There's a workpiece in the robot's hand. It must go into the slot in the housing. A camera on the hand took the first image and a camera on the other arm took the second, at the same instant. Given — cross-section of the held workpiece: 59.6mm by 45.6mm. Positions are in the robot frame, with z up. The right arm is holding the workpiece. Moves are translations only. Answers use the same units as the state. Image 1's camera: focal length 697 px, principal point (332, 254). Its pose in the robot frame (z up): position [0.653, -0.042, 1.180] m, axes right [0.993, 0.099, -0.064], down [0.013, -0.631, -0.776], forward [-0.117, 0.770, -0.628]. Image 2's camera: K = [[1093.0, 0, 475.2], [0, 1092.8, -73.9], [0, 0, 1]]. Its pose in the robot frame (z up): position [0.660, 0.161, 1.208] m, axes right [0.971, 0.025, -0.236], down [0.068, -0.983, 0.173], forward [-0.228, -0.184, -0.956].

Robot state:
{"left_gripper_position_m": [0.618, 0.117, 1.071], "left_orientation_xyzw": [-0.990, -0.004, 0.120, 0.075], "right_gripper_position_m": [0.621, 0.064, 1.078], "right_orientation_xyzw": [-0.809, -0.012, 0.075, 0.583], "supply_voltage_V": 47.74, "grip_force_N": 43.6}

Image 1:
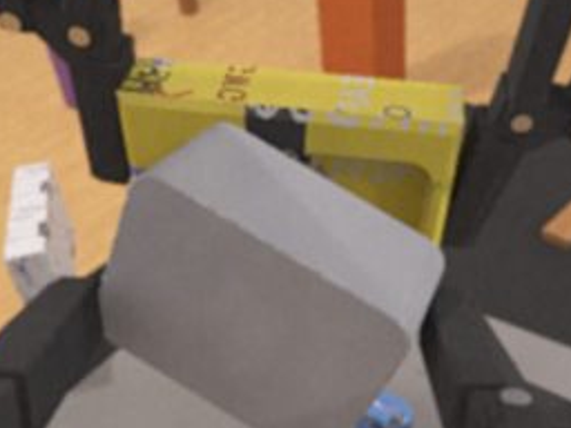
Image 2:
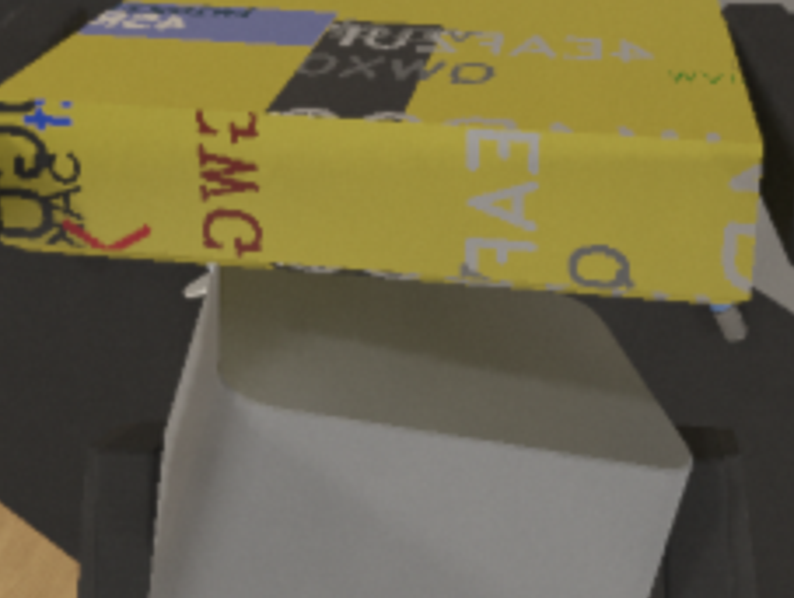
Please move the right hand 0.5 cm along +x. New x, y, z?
[0.626, 0.064, 1.078]
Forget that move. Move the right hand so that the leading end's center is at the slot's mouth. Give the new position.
[0.620, 0.087, 1.070]
